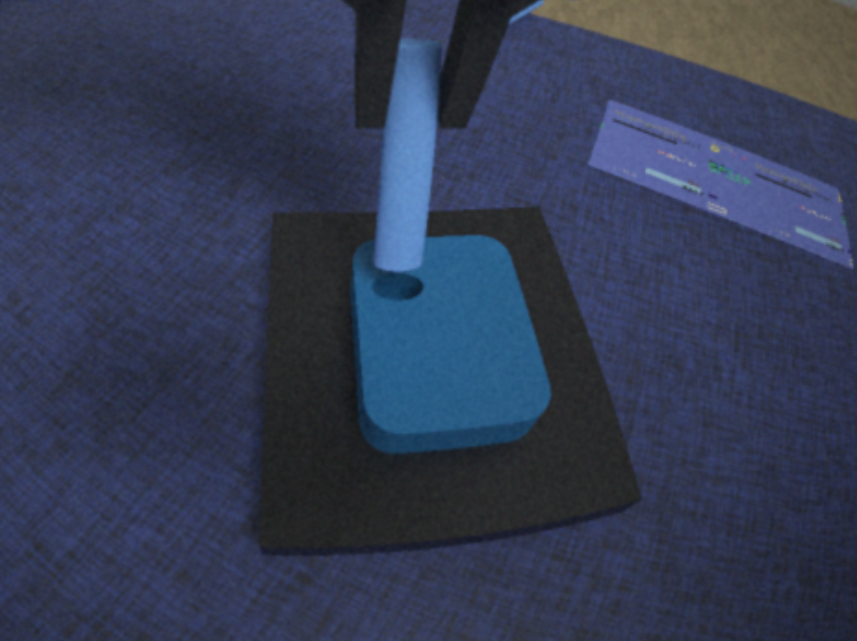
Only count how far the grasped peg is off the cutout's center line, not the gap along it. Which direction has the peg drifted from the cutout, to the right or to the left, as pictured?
It has drifted to the left.
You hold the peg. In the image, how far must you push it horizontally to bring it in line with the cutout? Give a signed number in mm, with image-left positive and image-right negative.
-1.4 mm
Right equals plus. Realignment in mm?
1.4 mm
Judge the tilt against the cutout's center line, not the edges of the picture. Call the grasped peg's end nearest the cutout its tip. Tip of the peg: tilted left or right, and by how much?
Right by 4°
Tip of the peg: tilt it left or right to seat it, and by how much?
Left by 4°
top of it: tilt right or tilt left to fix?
right
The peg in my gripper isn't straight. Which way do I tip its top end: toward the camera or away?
Toward the camera.
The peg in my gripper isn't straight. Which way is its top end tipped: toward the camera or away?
Away from the camera.
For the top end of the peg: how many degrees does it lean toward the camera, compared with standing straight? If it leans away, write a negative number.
-17°
